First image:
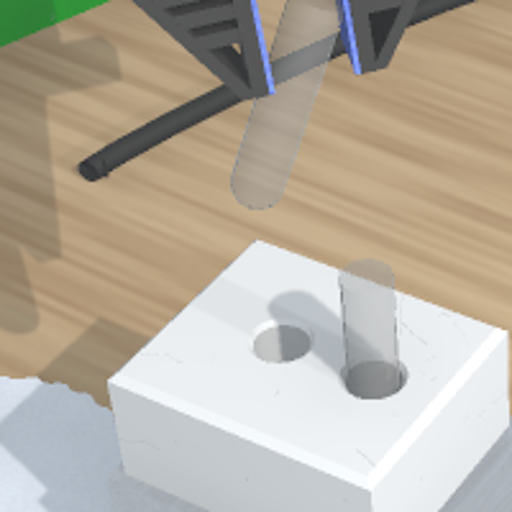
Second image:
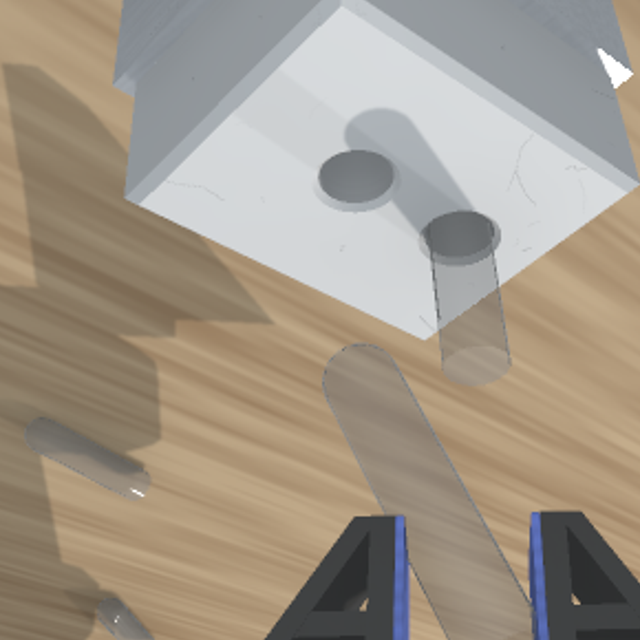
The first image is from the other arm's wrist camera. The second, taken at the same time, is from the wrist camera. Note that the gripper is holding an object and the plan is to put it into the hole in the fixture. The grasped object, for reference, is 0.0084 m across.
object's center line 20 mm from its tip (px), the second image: [425, 501]
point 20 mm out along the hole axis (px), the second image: [364, 308]
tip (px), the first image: [250, 204]
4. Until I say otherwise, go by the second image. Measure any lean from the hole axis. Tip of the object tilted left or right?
Left
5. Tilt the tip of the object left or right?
Right
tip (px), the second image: [346, 353]
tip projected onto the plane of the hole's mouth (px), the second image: [337, 175]
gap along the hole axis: 27.2 mm
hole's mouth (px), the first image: [281, 340]
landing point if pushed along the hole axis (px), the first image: [266, 336]
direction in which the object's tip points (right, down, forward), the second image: [-0.45, -0.69, 0.56]
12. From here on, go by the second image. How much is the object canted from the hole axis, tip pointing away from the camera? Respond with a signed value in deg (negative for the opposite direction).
0
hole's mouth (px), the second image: [356, 182]
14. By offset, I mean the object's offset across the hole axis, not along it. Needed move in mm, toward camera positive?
-1.4 mm
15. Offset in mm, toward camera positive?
1.4 mm
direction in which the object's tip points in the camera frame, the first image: [-0.32, 0.72, 0.61]
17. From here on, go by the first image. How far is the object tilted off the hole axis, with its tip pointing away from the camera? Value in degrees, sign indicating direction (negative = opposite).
-1
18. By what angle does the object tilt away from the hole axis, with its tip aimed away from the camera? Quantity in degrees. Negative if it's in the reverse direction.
-1
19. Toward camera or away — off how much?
1.3 mm away from the camera.
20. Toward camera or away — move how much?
1.3 mm toward the camera.
